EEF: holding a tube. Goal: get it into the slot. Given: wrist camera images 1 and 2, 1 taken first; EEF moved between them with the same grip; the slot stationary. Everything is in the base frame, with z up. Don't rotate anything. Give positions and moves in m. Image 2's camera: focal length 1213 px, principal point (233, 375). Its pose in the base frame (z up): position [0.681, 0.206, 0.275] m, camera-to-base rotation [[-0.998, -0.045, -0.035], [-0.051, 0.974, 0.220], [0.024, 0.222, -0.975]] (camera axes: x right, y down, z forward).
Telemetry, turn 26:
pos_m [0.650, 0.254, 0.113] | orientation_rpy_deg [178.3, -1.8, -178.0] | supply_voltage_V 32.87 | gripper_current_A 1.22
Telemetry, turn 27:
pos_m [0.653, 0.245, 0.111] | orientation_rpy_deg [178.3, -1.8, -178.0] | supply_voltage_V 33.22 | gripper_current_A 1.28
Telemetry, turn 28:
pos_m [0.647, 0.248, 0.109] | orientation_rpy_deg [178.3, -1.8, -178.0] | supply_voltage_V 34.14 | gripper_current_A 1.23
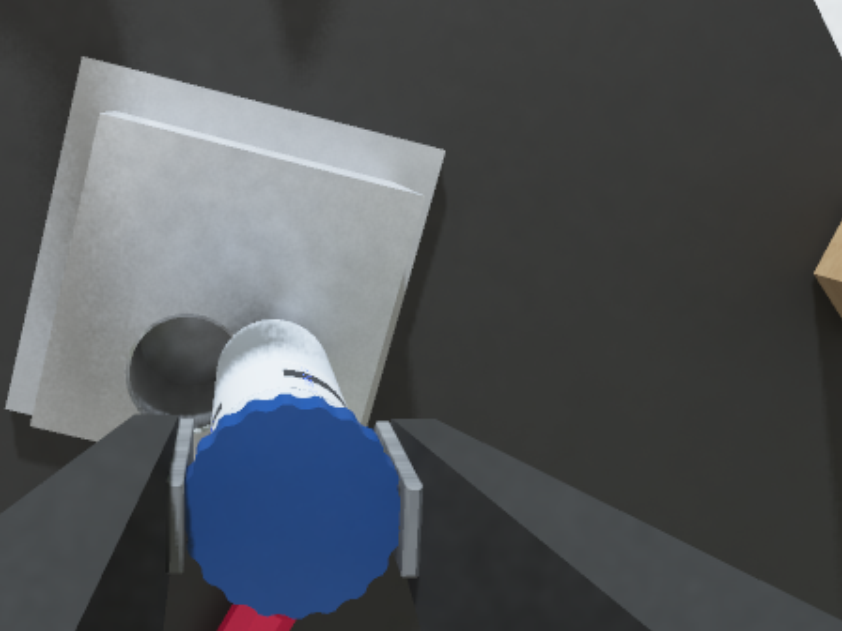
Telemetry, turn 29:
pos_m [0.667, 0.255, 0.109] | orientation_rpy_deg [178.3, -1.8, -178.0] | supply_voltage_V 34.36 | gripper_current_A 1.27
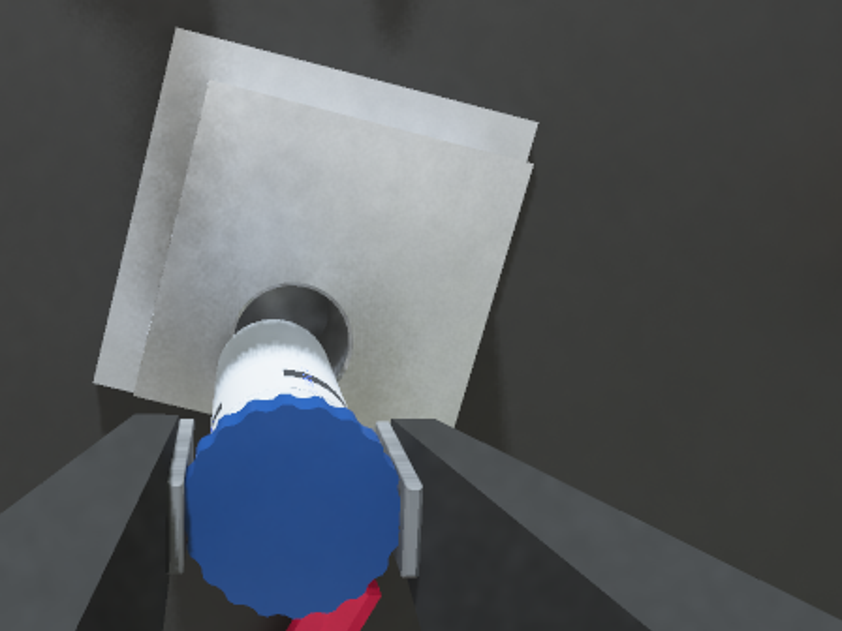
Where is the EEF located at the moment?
[0.667, 0.255, 0.109]

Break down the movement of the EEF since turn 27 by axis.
[0.014, 0.010, -0.002]

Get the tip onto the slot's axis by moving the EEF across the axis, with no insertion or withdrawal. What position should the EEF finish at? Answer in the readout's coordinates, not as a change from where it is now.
[0.664, 0.250, 0.109]
